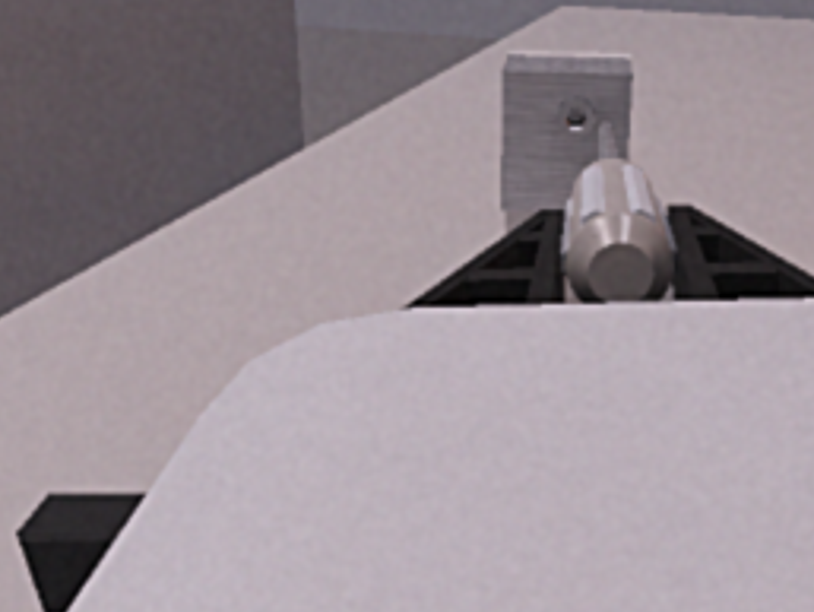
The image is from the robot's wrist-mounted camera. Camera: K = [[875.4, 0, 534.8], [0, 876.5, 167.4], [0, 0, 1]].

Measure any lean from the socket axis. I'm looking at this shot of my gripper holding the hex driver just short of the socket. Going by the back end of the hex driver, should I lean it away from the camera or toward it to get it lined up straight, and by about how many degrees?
Away from the camera, 7°

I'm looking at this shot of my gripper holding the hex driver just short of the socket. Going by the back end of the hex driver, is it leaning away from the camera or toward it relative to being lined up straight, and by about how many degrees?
Toward the camera, 7°

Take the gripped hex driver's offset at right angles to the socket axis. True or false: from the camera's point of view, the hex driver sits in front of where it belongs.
False

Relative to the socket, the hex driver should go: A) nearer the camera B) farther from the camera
A

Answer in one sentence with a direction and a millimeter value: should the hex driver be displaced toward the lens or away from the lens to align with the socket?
It should be displaced 2.6 mm toward the lens.

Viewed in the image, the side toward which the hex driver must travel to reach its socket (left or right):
Left

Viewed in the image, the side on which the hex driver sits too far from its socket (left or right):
Right
